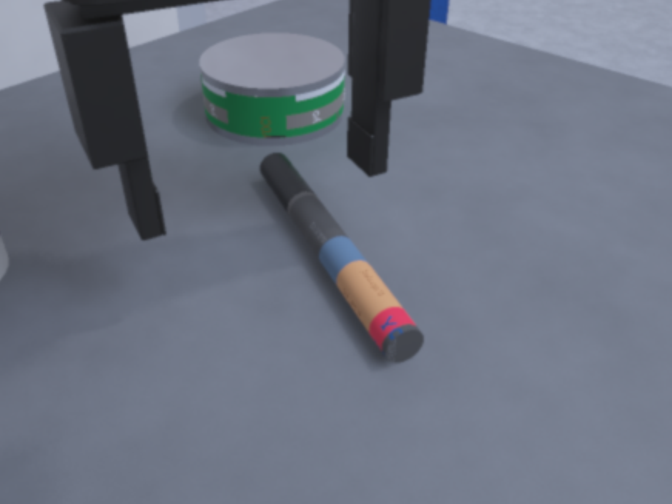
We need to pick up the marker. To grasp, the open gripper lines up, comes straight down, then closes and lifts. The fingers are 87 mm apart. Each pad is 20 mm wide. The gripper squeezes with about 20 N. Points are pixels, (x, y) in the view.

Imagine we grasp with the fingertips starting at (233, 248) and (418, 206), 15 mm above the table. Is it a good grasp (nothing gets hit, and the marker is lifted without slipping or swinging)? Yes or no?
No
